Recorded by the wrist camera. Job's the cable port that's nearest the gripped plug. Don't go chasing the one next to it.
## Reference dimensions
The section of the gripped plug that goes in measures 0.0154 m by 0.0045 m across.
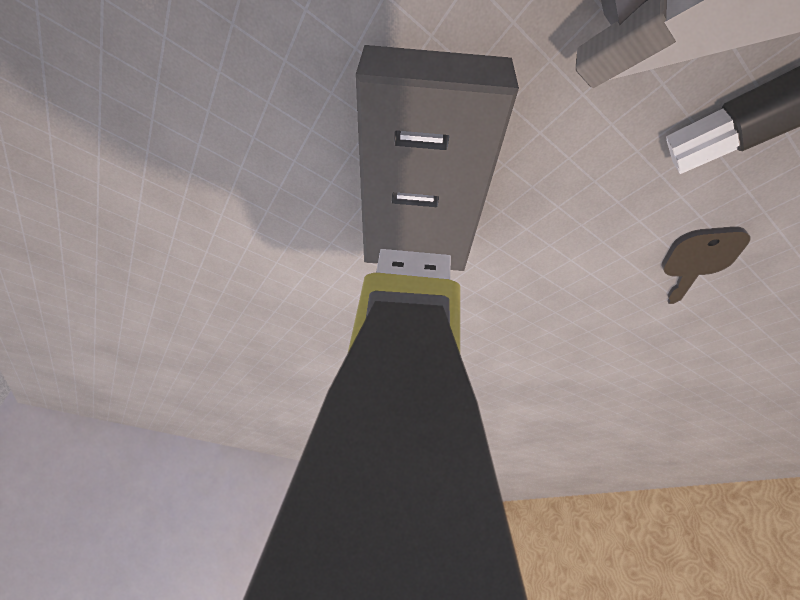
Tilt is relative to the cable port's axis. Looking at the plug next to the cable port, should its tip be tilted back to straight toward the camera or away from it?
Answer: Its tip should be tilted back toward the camera.
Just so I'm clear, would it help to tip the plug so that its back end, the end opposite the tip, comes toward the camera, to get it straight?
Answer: No
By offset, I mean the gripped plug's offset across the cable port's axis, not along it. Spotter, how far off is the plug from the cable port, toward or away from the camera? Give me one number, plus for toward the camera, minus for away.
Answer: -1 mm
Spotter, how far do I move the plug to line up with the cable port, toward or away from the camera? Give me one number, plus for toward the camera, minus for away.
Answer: +1 mm
